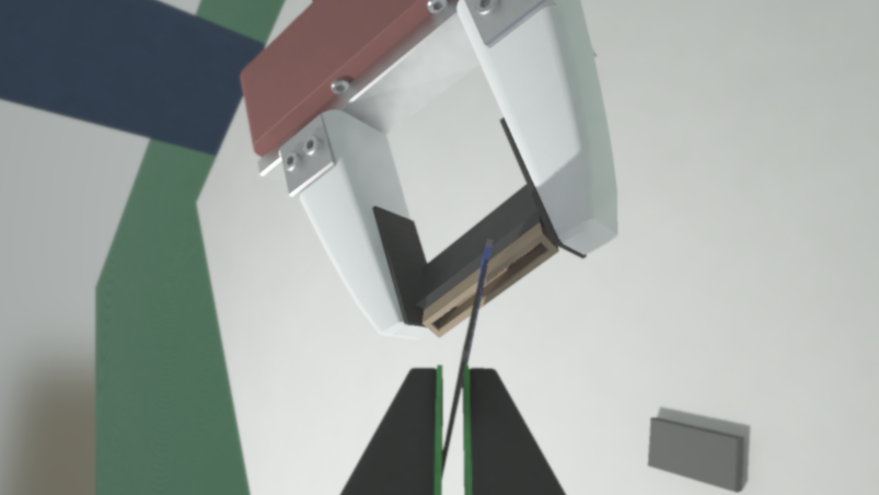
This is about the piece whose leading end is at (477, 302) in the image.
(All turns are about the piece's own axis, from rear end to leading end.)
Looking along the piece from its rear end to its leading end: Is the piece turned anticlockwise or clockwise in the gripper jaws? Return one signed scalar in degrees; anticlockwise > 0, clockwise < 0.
-9.1
